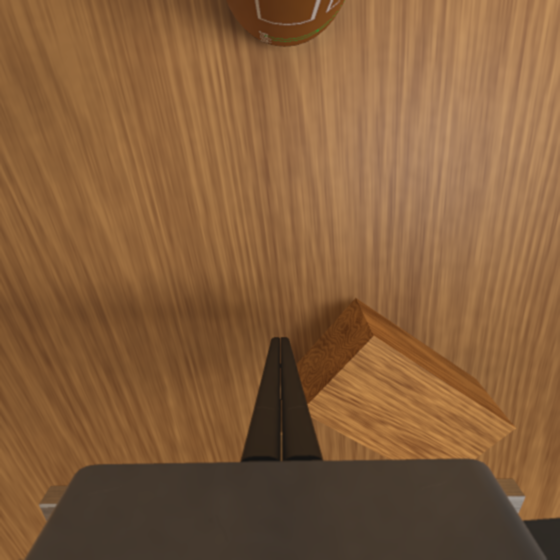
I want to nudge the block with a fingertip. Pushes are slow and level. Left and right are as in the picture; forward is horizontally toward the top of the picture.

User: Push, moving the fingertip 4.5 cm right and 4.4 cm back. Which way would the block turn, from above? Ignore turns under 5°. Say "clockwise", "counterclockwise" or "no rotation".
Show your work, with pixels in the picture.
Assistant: The push goes from [280, 339] to [360, 405].
In the picture, it goes mostly right.
The center of mass is at [398, 393]. Projected to the push's height, it's at [405, 409].
The push's line passes below the center of mass.
Pushing right, below the center of mass, turns it counterclockwise.
Answer: counterclockwise
